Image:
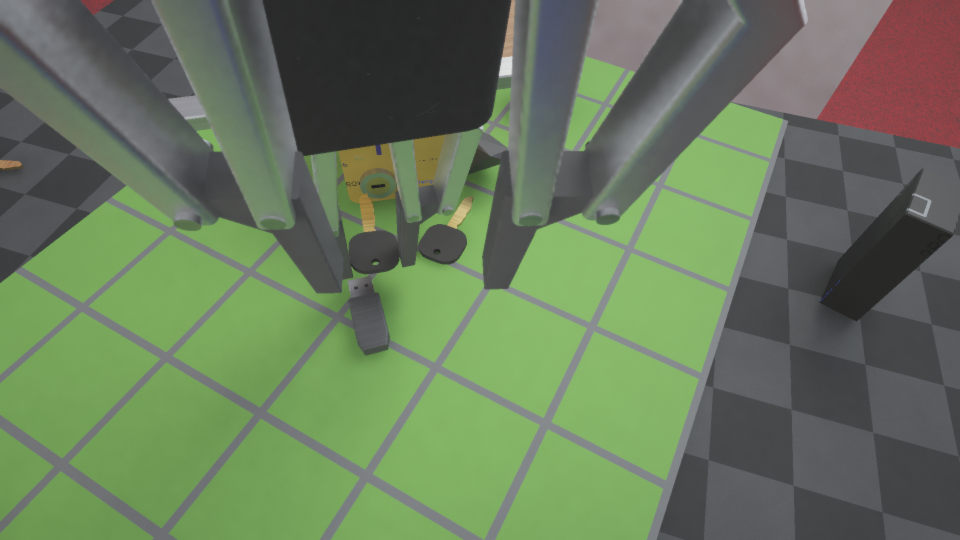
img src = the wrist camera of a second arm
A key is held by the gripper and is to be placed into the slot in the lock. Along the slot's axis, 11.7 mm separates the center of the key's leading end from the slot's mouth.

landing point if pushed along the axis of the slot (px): (363, 179)

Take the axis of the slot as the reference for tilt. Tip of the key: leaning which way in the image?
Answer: Left

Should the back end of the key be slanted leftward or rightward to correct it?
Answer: It should be slanted leftward.

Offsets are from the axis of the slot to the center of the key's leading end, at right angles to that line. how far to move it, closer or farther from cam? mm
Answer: farther, 6.0 mm

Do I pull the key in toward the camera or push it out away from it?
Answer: Push it out away from the camera, 6.0 mm.
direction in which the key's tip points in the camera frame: [-0.22, -0.80, 0.55]

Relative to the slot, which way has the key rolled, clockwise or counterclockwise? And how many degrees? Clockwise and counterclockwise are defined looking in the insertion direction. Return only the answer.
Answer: clockwise, 2°

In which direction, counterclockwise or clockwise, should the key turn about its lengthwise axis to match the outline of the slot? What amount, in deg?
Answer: counterclockwise, 2°
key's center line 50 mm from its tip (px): (376, 271)
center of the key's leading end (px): (365, 194)
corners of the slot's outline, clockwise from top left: (370, 185), (385, 183), (385, 186), (371, 188)
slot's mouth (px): (378, 186)
